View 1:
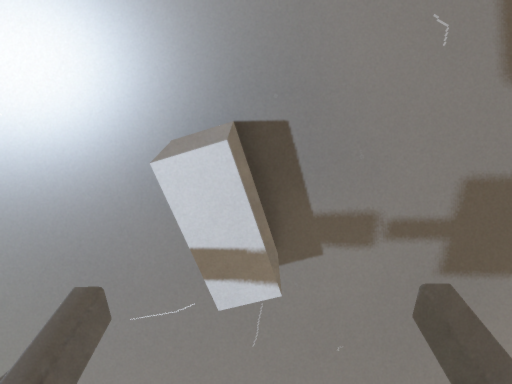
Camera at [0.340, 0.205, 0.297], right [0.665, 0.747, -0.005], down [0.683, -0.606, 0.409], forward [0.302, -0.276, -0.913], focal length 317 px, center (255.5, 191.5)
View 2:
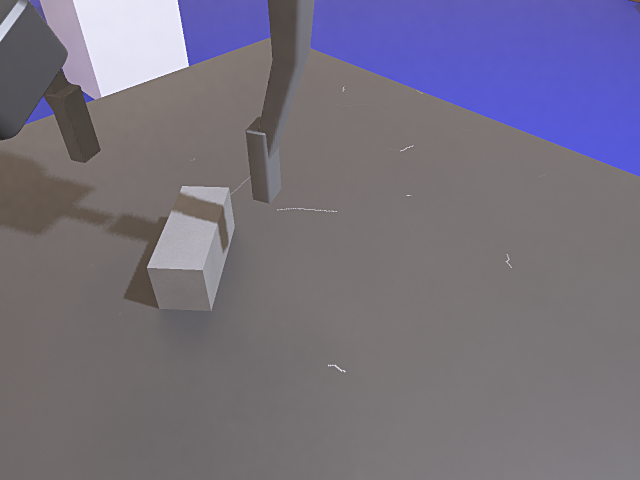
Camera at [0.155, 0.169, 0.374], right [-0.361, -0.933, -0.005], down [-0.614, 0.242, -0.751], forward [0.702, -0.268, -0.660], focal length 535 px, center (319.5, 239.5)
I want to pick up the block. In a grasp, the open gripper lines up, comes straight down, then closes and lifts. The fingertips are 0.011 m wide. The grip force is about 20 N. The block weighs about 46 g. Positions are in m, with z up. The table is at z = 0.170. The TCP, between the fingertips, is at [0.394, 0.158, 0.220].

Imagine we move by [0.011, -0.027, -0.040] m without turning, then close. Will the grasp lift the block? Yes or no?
No

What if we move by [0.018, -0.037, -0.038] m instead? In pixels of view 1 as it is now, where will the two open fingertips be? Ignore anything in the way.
[125, 307] and [329, 305]

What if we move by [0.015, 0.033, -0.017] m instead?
[222, 244] and [500, 241]
